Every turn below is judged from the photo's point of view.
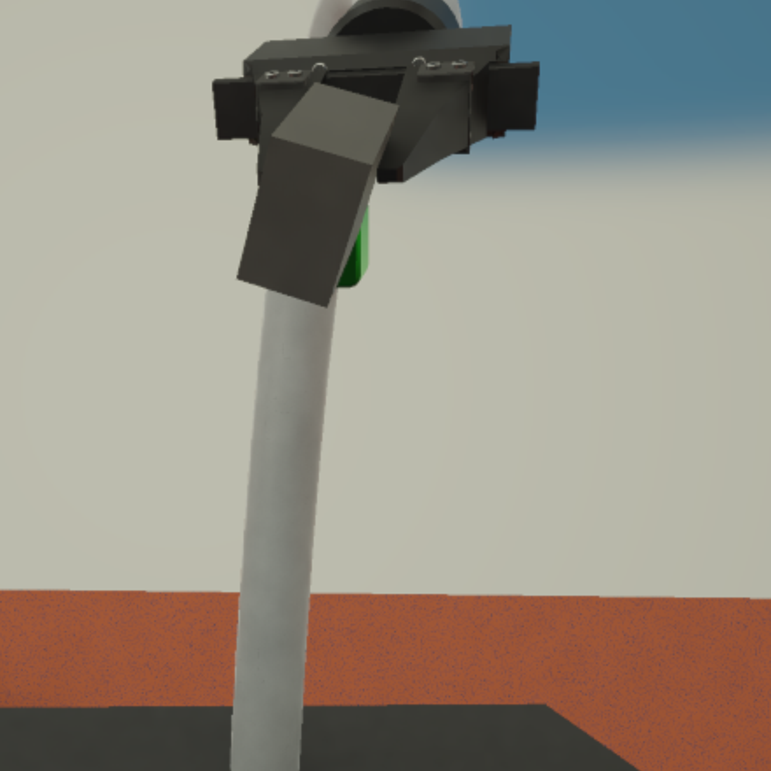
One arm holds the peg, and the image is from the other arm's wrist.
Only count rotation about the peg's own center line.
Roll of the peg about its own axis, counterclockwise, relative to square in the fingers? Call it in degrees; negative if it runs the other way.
-18
